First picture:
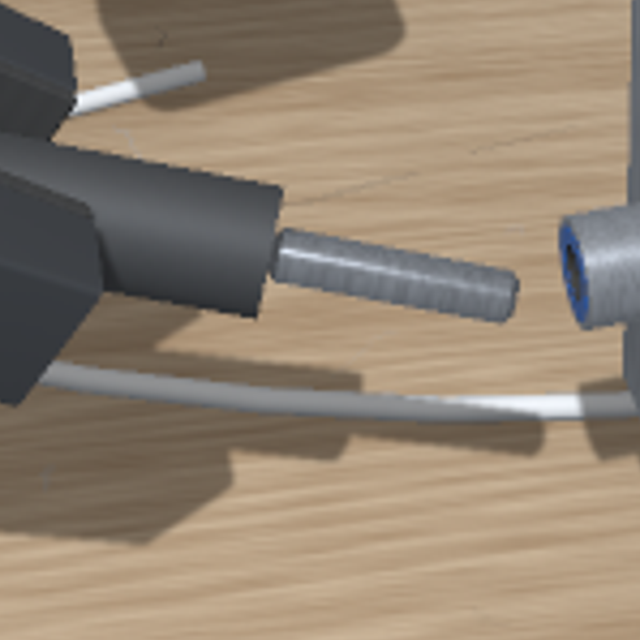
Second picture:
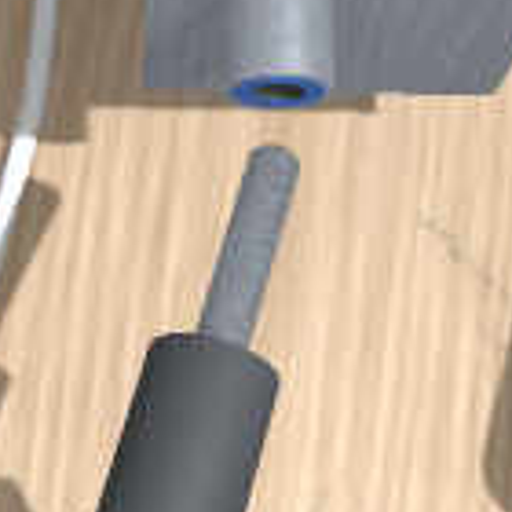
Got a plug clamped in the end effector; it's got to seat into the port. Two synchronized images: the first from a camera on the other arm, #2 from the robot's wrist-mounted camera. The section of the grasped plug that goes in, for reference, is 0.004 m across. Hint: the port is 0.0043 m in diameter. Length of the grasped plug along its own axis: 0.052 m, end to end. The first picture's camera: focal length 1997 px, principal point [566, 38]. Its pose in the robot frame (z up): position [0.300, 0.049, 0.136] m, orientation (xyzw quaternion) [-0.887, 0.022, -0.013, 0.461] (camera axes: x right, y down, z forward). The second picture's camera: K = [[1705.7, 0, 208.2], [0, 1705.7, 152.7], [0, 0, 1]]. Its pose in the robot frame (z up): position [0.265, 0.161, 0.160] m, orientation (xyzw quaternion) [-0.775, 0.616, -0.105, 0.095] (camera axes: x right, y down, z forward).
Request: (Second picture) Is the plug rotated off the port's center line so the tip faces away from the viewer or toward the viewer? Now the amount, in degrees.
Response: 15 degrees away

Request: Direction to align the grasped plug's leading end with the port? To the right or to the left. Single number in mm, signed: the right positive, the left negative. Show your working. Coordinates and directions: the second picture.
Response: Tip at [277, 154], port at [277, 92]
Gap along the axis ≈ 4.5 mm
Pushed straight in, it lands at [276, 98]
Its miss has a component of 1.4 px to the left
Scale that way ≈ 13.15 px/mm
Offset = 1.4 / 13.15 = 0.1 mm
Answer: 0.1

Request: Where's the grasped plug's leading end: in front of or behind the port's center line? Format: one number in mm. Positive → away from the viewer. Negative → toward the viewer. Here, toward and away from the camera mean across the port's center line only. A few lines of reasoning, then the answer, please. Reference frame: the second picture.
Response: The second picture: tip at [277, 154], port at [277, 92]
The first picture: tip at [515, 298], port at [574, 273]
Let g be the gap along the axis, d the offset away from the second picture's camera, and s the offset to the right in the second picture
s ≈ -0.1 mm
In the second picture it looks 4.7 mm out along the axis: 0.95 g + 0.31 d = 4.7
In the first picture it looks 1.0 mm across the axis (down is positive): 0.79 d + 0.61 s = 1.0
Solving: g = 4.5 mm, d = 1.3 mm
Answer: 1.3

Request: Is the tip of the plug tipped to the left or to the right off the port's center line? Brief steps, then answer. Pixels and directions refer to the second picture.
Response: Tip at [277, 154]
20 mm back along its center line: [206, 391]
If it were straight, that would be at [279, 419]
The difference has a component of 70.8 px to the left
At about 14.03 px/mm, that's 70.8 / 14.03 = 5.0 mm
Its back end leans asin(5.0 / 20) = 14° that way, so its tip points to the right
Answer: right
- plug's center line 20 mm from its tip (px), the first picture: [243, 247]
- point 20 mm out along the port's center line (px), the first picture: [303, 323]
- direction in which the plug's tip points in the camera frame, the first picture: [0.97, 0.20, 0.12]
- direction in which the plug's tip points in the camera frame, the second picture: [0.27, -0.83, 0.49]
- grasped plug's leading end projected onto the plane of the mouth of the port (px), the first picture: [574, 287]

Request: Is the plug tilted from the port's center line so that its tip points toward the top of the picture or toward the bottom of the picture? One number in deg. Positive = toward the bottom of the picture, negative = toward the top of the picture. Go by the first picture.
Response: 21

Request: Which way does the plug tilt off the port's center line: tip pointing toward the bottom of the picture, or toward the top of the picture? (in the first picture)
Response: down
